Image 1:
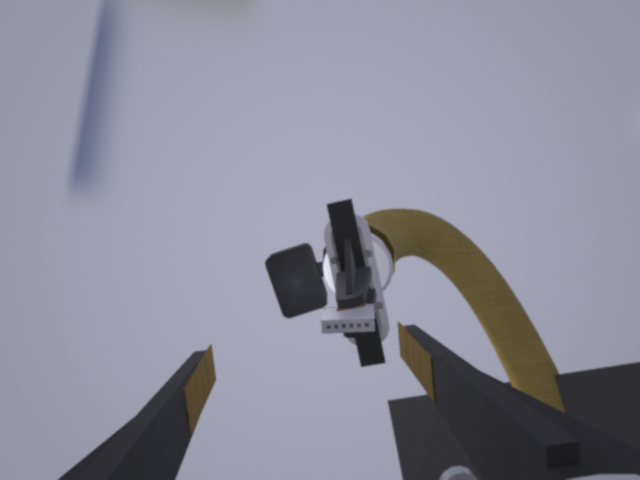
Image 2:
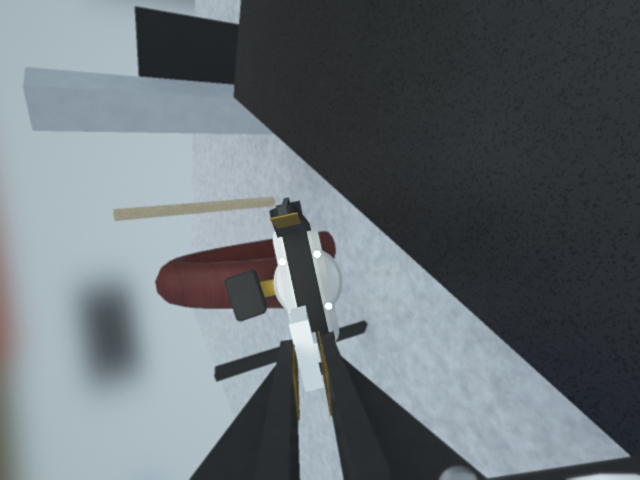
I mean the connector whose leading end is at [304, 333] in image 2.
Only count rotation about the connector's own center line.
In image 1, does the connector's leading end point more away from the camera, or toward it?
Toward
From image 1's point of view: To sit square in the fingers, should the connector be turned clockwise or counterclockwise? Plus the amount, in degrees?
Counterclockwise, 7°
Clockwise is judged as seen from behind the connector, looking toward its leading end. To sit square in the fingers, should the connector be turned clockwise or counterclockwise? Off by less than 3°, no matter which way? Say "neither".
Clockwise
